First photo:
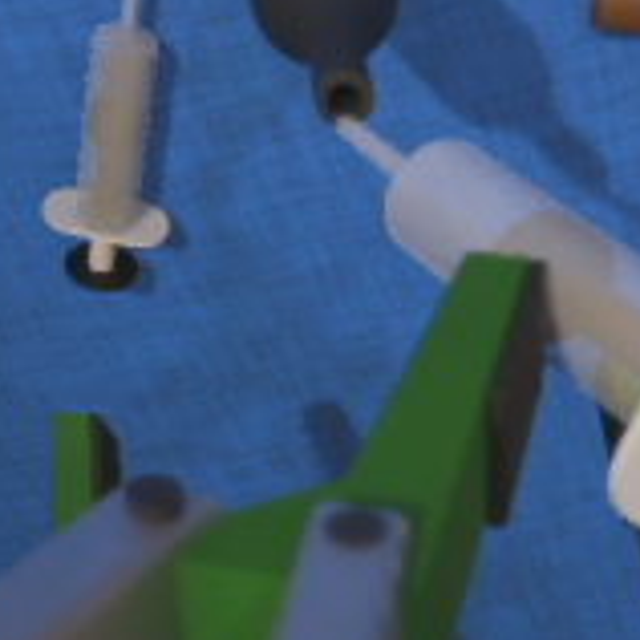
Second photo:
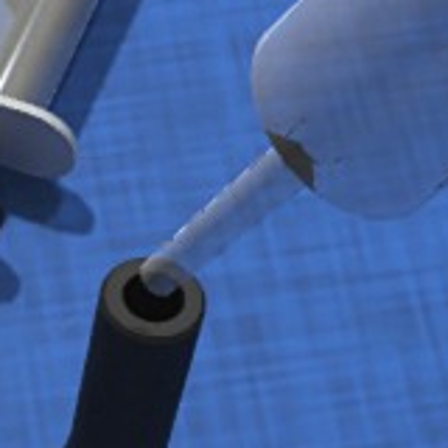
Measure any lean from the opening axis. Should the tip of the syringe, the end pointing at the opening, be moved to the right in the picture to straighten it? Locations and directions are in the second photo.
Yes

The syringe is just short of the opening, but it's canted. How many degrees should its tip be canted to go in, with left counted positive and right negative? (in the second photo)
-24.4°

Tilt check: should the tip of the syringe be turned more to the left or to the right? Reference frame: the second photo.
right

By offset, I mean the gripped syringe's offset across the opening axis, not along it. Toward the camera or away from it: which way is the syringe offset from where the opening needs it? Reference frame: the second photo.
Toward

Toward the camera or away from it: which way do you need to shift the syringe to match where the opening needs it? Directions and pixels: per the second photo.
Away
